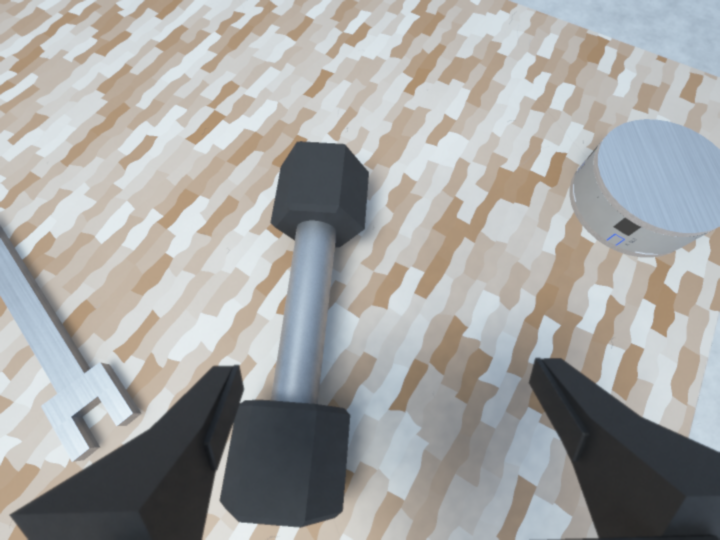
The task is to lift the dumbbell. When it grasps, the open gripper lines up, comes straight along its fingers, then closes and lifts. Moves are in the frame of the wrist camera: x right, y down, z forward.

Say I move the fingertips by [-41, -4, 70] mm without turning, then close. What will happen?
It slips out of the fingers as they lift.

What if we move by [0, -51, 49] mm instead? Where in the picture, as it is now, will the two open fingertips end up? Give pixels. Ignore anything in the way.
[275, 237] and [484, 233]

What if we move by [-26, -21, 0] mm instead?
[166, 314] and [455, 308]

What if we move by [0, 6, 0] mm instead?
[242, 392] and [531, 386]
